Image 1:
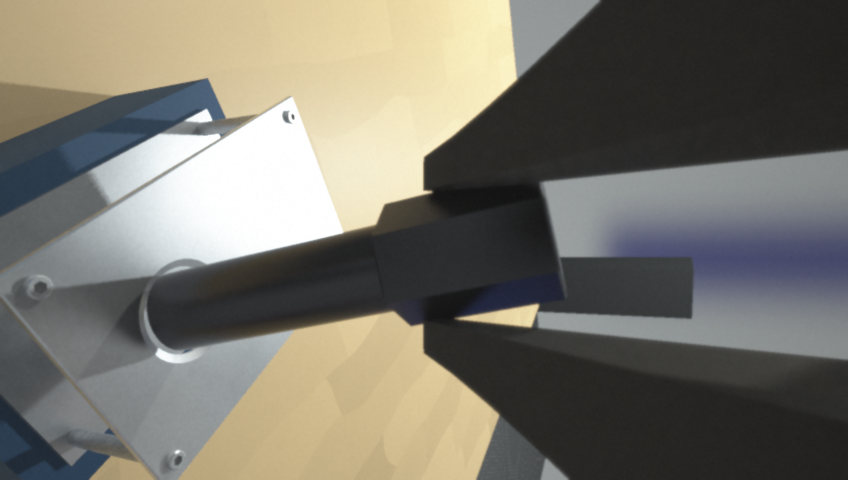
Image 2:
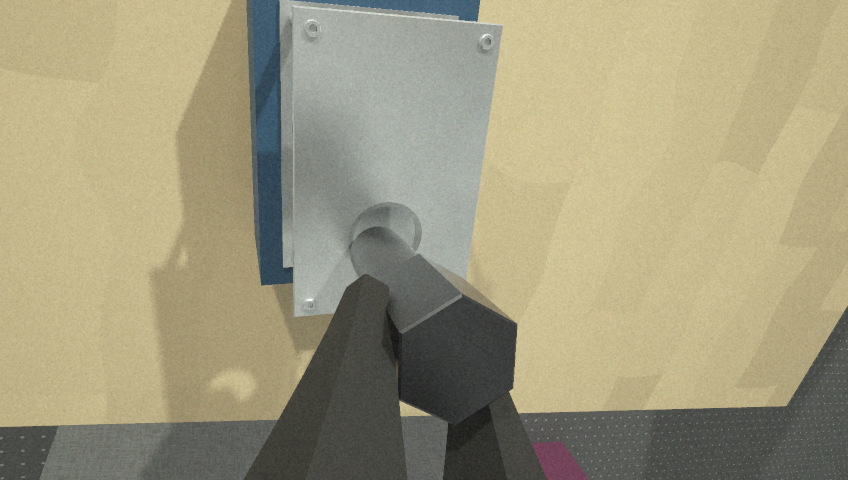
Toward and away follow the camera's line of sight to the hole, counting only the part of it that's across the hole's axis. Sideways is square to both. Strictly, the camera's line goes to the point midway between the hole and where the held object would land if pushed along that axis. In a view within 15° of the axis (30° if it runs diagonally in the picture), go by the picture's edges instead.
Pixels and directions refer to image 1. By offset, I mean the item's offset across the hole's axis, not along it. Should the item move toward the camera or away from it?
away
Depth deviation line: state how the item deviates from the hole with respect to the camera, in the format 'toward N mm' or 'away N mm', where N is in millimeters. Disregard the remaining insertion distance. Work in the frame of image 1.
toward 5.8 mm
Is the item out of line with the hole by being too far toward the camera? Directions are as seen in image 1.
Yes
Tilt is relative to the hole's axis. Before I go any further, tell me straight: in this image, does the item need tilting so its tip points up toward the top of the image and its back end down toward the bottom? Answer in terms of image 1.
Yes
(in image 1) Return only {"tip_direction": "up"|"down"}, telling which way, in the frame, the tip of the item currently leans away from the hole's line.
{"tip_direction": "down"}
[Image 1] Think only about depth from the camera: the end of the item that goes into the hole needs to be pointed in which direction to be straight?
Away from the camera
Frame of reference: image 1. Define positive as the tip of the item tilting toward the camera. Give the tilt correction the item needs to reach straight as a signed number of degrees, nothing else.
-6
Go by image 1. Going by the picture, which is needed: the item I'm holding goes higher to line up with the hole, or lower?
higher
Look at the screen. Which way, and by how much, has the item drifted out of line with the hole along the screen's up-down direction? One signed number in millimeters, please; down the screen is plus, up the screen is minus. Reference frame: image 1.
+0.7 mm
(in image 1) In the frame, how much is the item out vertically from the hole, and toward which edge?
0.7 mm, toward the bottom edge
